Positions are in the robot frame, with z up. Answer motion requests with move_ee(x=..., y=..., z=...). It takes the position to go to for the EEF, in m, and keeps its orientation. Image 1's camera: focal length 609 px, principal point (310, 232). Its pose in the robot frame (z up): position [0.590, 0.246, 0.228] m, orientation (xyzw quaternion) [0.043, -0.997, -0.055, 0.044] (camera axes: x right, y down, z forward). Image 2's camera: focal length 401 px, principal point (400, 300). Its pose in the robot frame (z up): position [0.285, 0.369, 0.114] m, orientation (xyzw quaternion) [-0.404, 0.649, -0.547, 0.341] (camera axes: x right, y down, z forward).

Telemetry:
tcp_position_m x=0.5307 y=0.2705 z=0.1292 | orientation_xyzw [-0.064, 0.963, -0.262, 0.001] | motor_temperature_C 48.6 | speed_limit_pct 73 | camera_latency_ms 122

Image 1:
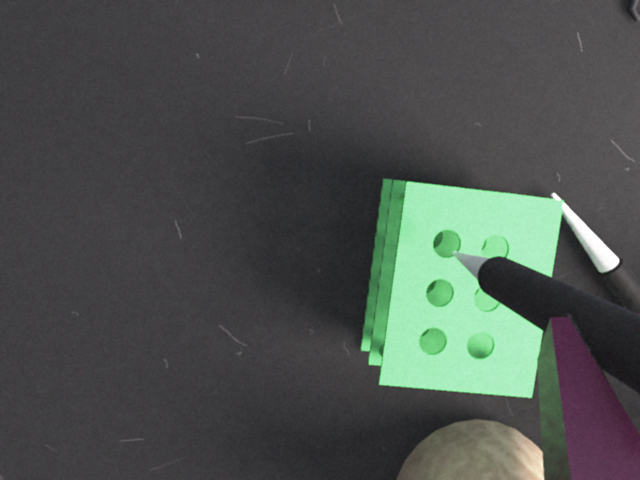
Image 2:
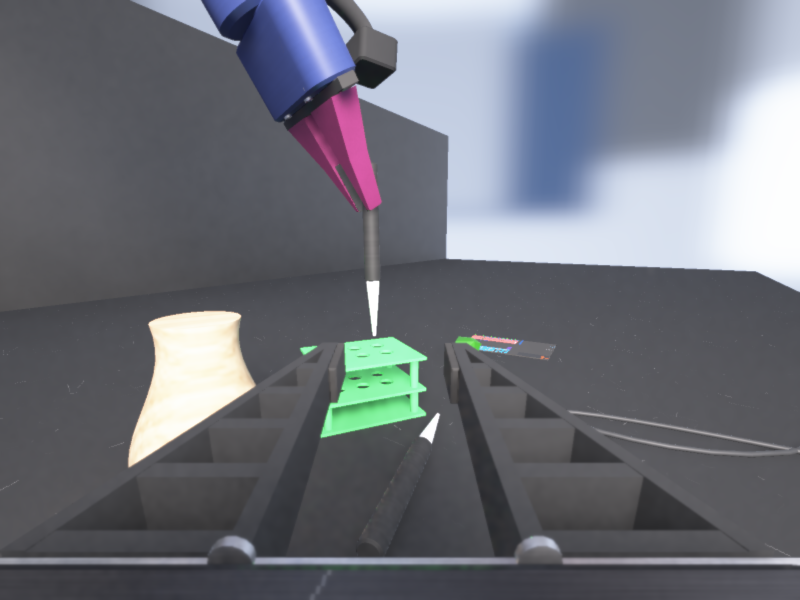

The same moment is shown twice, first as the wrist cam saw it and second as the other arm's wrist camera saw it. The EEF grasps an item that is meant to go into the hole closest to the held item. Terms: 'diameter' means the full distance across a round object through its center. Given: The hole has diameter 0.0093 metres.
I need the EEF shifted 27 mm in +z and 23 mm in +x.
move_ee(x=0.5537, y=0.2705, z=0.1562)
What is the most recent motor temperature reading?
48.6 C
